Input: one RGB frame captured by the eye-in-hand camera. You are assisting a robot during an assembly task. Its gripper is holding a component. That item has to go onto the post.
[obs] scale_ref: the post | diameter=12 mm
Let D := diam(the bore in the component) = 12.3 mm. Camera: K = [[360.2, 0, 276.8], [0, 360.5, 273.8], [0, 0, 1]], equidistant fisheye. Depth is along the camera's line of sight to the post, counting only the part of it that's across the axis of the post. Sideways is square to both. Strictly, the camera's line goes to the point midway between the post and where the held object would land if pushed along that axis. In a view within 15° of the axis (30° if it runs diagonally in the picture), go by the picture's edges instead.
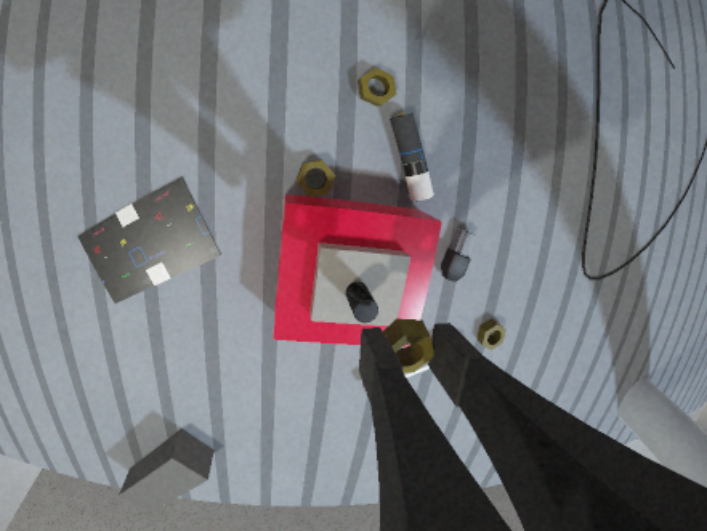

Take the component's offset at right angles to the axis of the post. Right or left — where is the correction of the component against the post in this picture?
Left

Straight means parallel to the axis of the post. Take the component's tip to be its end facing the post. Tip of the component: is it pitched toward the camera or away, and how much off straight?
Toward, 11°

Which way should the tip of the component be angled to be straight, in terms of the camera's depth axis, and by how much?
Away from the camera, 11°
